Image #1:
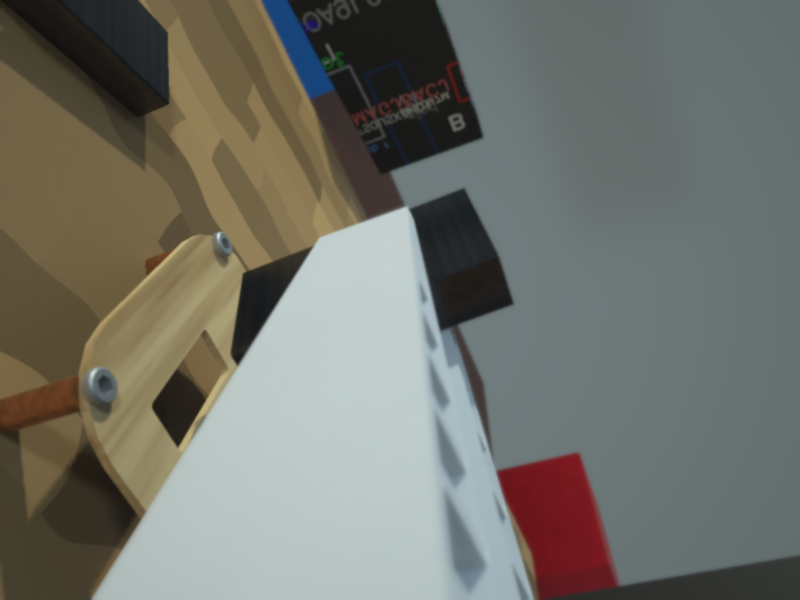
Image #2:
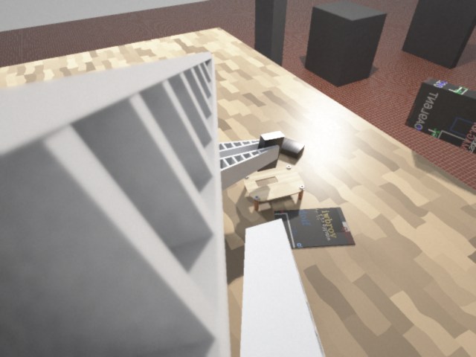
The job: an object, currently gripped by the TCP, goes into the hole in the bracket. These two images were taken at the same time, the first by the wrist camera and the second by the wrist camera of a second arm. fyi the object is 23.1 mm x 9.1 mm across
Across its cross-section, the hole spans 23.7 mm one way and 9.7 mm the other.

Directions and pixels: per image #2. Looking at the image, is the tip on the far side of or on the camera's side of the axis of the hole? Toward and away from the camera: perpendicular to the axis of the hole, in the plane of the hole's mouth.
far side
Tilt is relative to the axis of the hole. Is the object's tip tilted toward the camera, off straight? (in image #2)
Yes.
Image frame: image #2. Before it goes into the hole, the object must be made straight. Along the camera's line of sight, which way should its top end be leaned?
Toward the camera
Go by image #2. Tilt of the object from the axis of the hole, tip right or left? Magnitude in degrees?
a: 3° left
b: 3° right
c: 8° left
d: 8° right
c
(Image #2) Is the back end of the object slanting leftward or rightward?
It slants rightward.
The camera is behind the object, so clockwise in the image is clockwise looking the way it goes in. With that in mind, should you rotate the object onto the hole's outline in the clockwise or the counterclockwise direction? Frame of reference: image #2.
Rotate it in the clockwise direction.
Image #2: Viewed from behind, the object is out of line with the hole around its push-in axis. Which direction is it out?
Counterclockwise
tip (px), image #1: [250, 330]
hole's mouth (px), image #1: [194, 386]
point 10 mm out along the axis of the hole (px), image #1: [245, 371]
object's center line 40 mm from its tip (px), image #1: [486, 242]
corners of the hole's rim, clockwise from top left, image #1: [205, 328], [229, 370], [181, 454], [149, 406]
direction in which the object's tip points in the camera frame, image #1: [-0.93, 0.35, 0.10]
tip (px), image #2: [264, 167]
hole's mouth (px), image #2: [266, 181]
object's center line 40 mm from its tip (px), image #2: [272, 135]
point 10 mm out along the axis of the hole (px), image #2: [267, 174]
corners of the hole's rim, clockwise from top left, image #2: [254, 180], [275, 176], [278, 181], [257, 186]
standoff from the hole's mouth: 14.7 mm
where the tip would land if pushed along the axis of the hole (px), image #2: [264, 177]
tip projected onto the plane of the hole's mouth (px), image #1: [173, 354]
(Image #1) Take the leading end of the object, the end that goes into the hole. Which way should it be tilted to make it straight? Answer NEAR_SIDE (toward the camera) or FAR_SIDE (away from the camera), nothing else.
FAR_SIDE
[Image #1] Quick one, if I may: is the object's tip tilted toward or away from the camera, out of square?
Toward
